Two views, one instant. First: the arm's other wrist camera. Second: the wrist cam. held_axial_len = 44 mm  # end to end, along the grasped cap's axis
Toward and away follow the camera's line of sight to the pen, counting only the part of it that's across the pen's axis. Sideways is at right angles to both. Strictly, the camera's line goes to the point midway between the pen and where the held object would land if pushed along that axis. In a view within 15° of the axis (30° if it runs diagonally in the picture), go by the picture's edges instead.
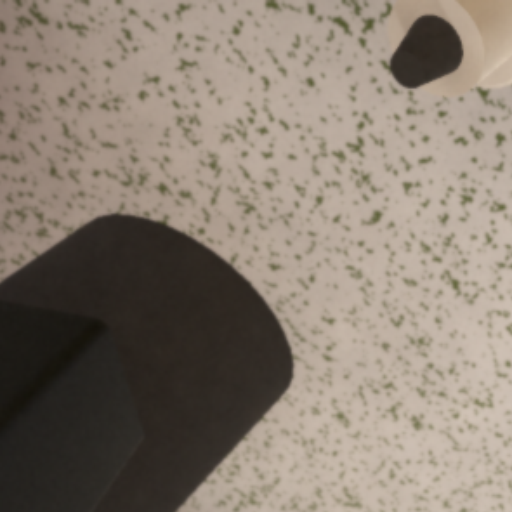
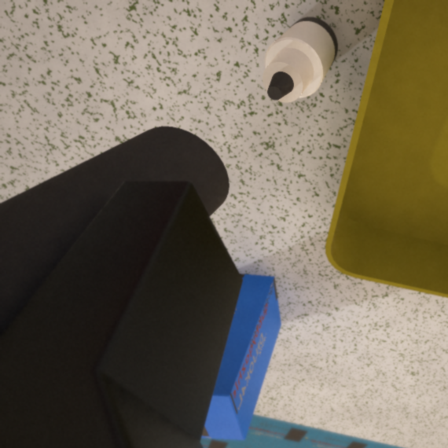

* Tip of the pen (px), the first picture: [406, 70]
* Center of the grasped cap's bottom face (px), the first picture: [189, 316]
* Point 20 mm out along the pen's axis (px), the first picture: [327, 137]
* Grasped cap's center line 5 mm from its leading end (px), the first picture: [147, 353]
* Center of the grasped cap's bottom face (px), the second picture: [183, 172]
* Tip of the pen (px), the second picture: [274, 93]
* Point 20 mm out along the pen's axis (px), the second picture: [251, 121]
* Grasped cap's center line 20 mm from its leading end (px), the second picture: [105, 228]
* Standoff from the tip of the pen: 44.7 mm
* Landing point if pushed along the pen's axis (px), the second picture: [256, 92]
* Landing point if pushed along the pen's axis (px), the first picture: [404, 114]

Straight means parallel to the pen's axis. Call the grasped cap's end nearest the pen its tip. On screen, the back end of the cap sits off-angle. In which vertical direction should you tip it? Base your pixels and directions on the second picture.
Down

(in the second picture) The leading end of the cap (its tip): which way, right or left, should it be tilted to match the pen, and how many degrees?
Left, 5°

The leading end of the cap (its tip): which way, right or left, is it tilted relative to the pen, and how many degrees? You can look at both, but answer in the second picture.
Right, 5°

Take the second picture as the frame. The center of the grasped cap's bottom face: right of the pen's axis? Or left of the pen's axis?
Left

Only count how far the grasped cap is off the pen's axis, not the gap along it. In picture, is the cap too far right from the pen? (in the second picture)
No
